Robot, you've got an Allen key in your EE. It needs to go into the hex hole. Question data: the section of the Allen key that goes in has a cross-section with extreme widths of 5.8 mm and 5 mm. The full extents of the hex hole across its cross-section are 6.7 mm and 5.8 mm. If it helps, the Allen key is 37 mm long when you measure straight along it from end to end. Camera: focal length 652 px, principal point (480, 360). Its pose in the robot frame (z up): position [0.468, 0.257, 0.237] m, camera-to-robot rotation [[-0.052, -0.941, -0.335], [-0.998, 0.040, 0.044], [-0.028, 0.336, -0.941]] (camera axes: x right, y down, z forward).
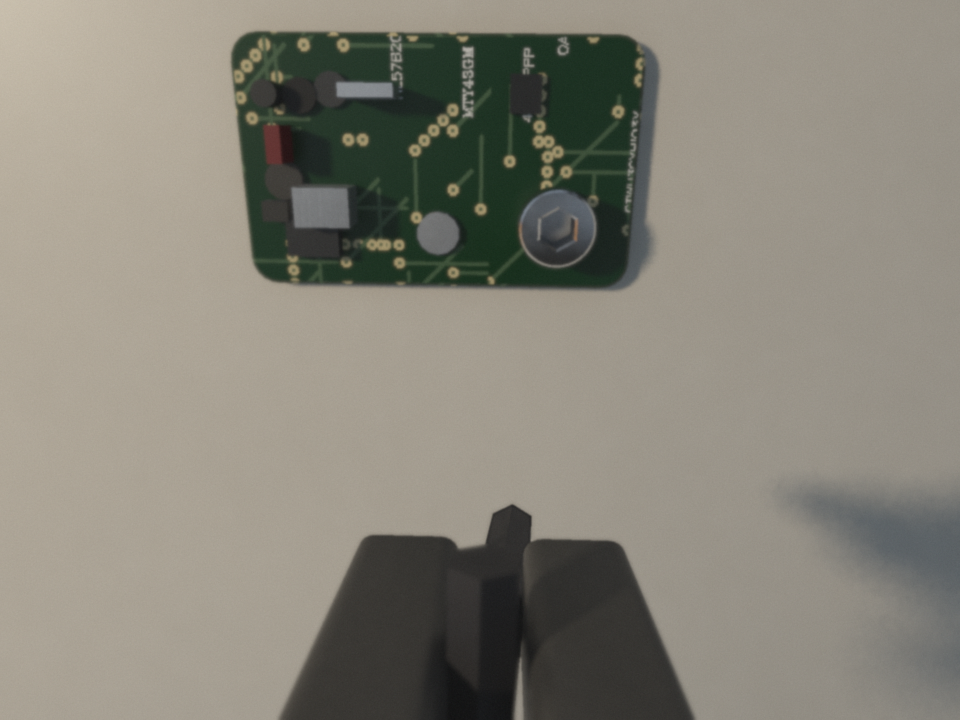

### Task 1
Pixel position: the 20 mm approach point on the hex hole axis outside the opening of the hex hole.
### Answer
(569, 251)
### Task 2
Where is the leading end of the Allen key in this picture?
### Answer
(512, 524)
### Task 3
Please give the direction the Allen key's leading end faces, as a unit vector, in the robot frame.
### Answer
[-0.18, -0.08, -0.98]
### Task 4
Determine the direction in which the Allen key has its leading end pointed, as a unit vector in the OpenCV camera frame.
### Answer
[0.12, -0.16, 0.98]
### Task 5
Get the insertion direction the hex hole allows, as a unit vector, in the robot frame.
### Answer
[0.00, 0.00, -1.00]
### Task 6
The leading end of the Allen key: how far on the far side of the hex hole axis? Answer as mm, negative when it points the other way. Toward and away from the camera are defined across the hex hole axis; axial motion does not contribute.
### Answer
29.2
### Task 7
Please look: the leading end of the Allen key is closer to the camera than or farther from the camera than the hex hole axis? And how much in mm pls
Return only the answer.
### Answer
farther, 29.2 mm
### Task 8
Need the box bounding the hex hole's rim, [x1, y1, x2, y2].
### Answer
[540, 211, 575, 248]
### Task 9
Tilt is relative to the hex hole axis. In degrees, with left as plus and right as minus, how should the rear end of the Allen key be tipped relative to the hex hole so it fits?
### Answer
-3°
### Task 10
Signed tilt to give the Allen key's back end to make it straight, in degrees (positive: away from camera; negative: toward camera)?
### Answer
+11°
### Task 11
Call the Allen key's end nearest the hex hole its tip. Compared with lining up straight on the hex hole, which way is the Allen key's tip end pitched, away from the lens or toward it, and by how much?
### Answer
Away from the lens, 11°
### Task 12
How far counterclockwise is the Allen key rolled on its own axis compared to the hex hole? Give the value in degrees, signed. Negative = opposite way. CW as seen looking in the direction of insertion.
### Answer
0
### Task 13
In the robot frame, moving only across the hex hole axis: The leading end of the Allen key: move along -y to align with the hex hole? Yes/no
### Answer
yes
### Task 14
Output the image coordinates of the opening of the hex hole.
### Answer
(557, 229)
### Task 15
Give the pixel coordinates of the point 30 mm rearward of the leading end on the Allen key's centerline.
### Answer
(487, 673)
